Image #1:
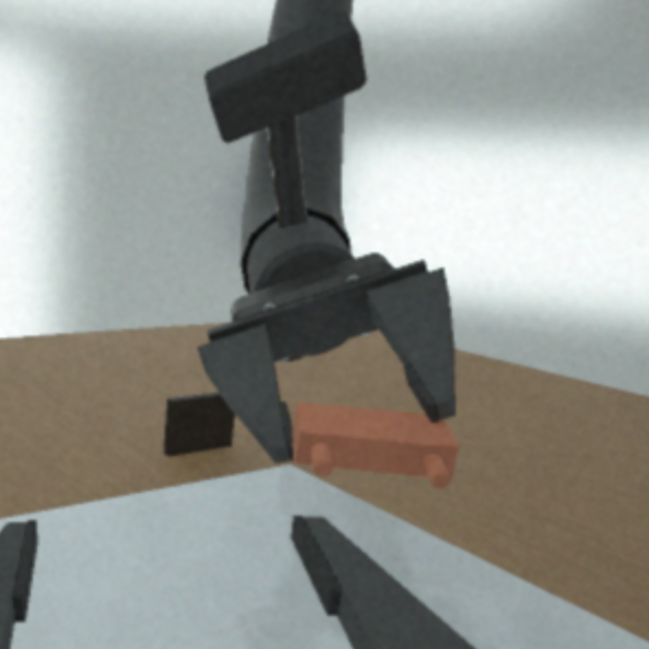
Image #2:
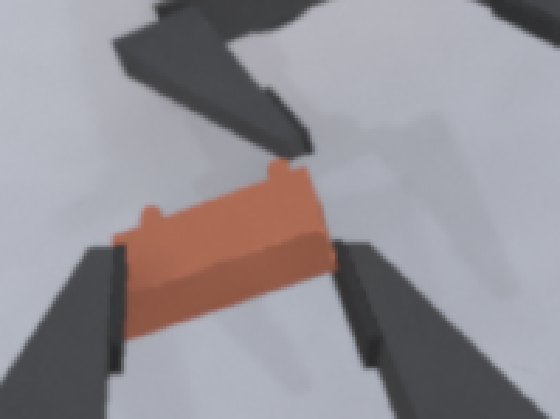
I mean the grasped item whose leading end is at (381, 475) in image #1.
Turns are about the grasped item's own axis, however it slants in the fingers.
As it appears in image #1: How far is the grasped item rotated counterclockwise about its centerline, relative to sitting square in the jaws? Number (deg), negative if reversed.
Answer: -23
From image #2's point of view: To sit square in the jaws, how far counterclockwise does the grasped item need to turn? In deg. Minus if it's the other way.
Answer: -23
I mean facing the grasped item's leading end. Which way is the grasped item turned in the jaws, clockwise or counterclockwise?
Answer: Clockwise
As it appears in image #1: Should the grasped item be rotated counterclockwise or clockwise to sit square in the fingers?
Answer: Counterclockwise
